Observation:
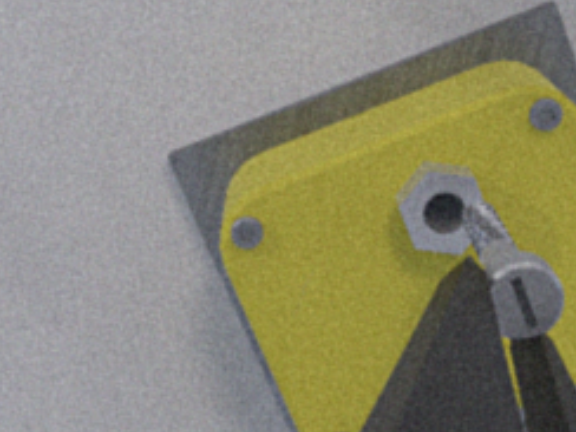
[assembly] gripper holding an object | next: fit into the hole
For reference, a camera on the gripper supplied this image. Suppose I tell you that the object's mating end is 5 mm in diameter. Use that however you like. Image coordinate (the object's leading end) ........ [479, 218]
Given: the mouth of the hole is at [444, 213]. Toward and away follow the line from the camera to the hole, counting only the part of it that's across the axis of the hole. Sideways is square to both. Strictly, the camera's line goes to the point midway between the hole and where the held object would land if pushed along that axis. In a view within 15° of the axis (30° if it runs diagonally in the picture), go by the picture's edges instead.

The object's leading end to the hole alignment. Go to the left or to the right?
Left
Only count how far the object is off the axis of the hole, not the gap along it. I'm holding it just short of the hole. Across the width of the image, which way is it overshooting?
To the right.
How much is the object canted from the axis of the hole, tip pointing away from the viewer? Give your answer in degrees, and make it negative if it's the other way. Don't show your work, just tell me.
0
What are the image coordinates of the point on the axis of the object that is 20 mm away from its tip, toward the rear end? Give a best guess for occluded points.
[501, 259]
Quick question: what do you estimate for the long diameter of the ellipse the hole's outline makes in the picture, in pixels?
44
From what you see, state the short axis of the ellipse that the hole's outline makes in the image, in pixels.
42
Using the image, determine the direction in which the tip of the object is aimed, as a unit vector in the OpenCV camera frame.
[-0.07, -0.27, 0.96]
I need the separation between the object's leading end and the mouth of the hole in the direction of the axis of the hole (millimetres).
10.6
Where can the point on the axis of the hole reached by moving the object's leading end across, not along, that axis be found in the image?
[453, 233]
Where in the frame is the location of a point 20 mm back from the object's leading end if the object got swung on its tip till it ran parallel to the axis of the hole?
[501, 260]
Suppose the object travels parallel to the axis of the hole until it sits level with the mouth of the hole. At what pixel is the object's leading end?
[469, 198]
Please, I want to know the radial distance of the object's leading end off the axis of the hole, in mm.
4.2
